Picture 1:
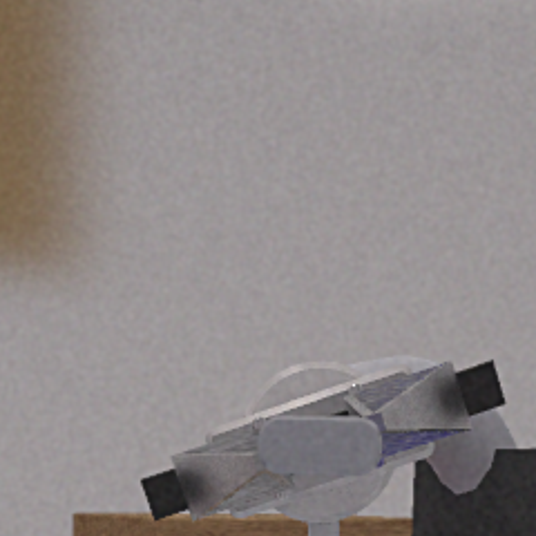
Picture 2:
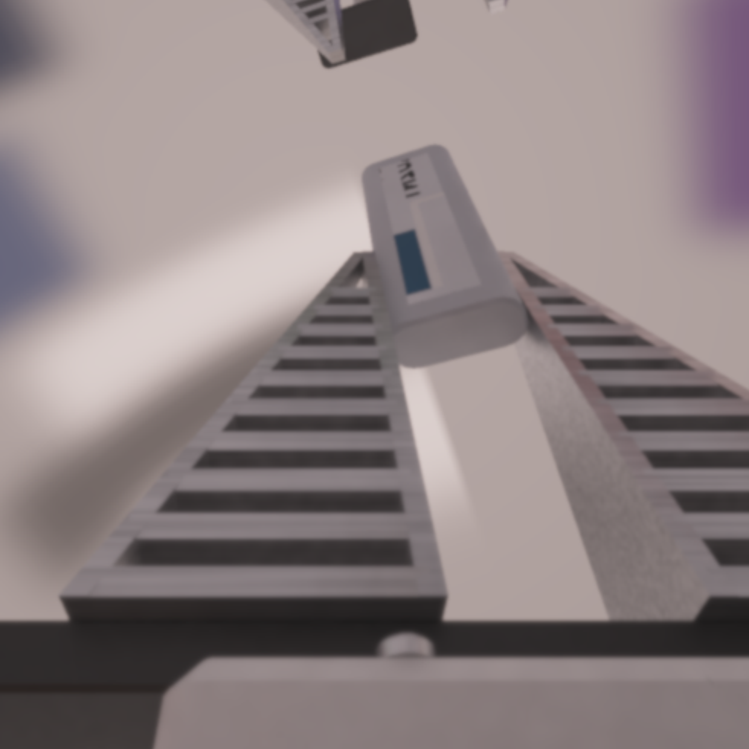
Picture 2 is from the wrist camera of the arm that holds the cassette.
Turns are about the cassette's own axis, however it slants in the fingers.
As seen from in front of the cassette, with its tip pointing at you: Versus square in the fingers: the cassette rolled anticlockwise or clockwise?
clockwise
